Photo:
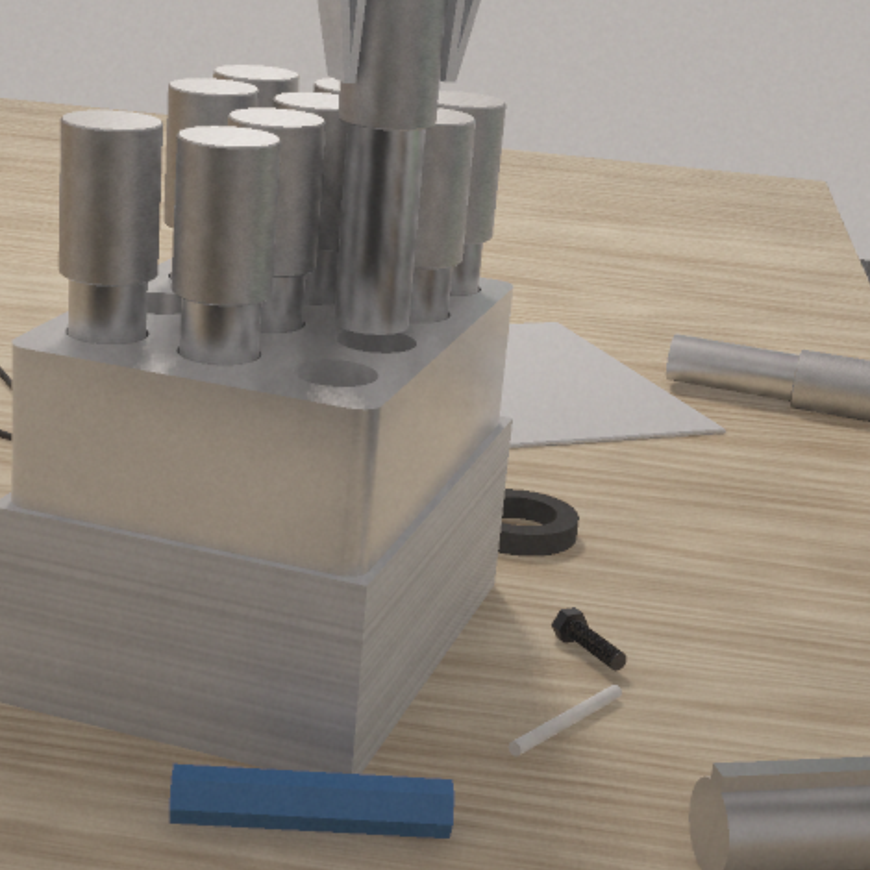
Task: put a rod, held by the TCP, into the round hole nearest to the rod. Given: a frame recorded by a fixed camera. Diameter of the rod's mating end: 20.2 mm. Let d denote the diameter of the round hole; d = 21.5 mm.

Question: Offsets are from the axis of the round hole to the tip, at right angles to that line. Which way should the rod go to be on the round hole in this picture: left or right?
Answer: right

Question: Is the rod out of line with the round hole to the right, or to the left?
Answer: left

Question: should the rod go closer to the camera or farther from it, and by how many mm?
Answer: closer to the camera, 7 mm
